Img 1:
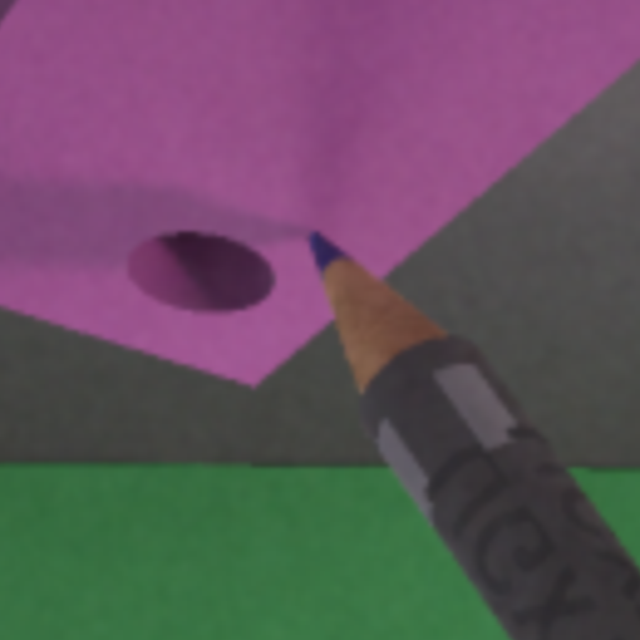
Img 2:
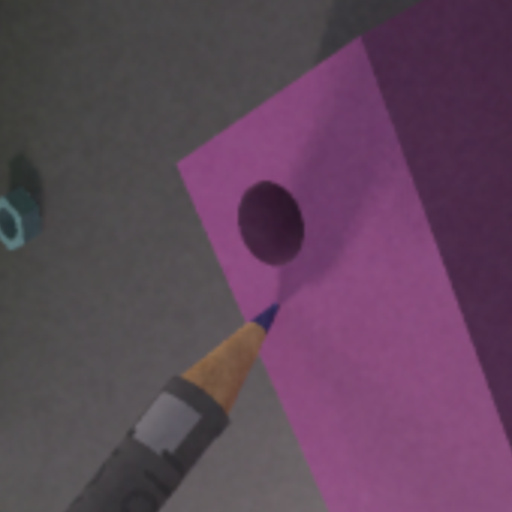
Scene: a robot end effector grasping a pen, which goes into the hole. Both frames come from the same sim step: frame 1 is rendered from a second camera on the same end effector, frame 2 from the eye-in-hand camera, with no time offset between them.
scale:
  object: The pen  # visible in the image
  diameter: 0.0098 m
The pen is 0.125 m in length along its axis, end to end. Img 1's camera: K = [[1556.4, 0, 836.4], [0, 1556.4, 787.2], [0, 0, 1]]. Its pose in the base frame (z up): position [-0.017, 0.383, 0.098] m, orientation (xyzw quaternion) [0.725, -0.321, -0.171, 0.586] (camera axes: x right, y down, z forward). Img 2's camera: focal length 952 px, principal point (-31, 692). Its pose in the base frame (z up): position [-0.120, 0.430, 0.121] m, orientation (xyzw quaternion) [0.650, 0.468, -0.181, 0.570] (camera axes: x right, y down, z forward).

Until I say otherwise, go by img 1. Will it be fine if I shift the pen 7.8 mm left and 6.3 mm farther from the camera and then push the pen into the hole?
No. Swing the pen's tail end 25.9° left and 10.8° farther from the camera, pivoting on its leading end. Then make that move, and slide it straight in.
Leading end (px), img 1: (314, 236)
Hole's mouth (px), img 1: (201, 274)
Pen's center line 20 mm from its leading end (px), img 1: (458, 439)
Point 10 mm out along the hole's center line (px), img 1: (205, 394)
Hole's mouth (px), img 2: (270, 224)
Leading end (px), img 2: (276, 305)
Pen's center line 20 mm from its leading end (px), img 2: (176, 430)
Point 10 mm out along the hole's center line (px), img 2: (213, 260)
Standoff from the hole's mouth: 0.4 mm
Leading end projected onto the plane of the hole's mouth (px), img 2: (278, 303)
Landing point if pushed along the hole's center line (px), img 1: (313, 232)
